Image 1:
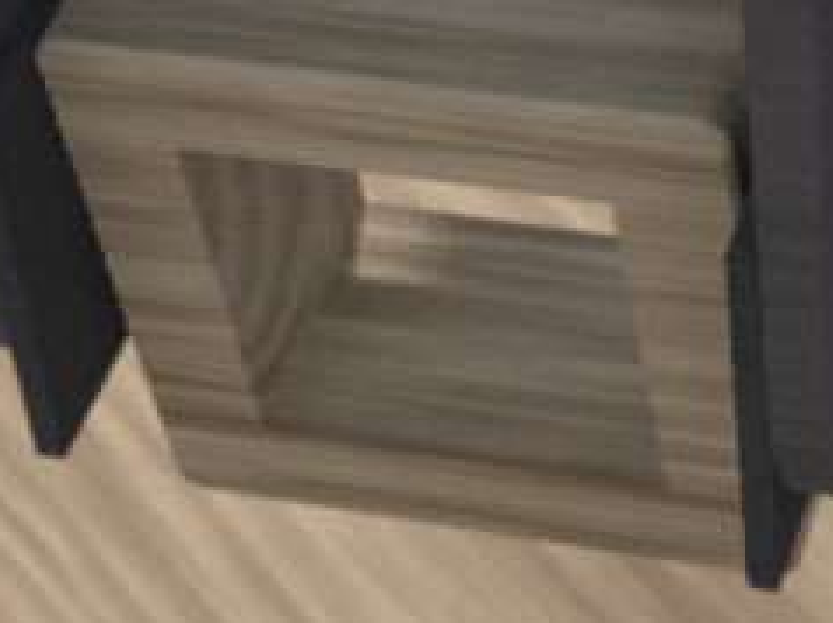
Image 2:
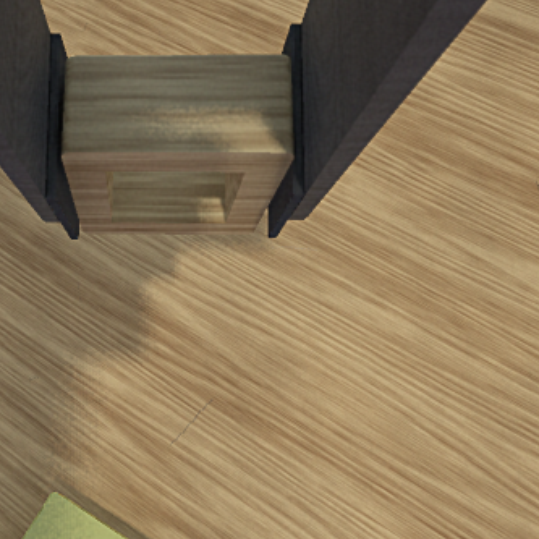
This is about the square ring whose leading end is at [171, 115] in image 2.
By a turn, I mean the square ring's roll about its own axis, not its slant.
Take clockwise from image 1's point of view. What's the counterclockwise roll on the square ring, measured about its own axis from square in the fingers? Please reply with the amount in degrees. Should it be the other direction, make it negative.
3

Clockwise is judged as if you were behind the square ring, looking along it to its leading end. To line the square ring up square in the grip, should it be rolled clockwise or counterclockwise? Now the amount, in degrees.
3° counterclockwise

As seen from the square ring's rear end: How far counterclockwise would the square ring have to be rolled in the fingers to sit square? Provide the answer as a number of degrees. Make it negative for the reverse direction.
3
